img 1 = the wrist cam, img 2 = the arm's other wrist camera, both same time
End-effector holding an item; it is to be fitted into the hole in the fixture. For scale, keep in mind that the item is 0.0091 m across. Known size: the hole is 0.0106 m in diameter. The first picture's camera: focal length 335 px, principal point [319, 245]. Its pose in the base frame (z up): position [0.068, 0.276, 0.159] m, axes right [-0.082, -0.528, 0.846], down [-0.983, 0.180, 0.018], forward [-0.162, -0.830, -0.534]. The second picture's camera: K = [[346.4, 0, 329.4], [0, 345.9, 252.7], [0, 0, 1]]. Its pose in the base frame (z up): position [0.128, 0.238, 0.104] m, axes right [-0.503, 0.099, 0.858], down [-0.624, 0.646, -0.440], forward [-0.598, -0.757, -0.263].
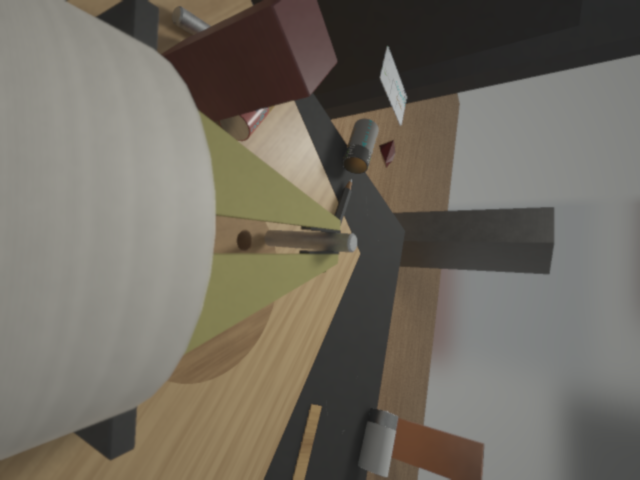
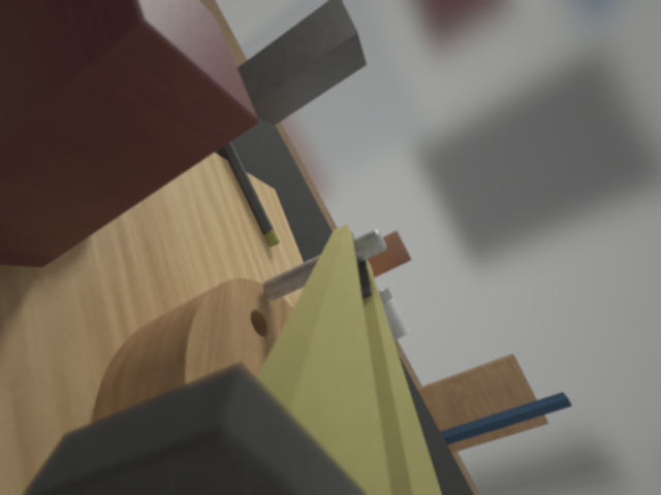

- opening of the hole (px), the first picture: [244, 240]
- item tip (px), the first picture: [268, 237]
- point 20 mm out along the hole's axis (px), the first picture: [275, 241]
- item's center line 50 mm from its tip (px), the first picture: [350, 243]
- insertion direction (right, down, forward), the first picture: [-0.85, -0.02, 0.53]
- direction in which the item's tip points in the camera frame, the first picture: [-0.85, -0.06, 0.53]
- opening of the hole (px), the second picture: [260, 322]
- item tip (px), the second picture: [268, 291]
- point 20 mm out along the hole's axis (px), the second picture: [304, 301]
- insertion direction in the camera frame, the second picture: [-0.86, 0.44, 0.26]
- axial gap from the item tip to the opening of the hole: 2.1 mm
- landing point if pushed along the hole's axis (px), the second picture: [263, 293]
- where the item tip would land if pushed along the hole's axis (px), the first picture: [265, 237]
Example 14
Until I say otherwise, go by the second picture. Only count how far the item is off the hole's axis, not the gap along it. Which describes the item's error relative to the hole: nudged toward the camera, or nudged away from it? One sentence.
It's nudged away from the camera.
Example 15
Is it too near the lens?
No
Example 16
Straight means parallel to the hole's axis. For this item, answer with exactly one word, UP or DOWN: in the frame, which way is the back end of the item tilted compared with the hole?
DOWN
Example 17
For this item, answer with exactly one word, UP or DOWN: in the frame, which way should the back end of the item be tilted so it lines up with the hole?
UP
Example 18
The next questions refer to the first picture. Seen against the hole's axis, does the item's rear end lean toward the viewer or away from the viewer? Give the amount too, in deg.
0 degrees
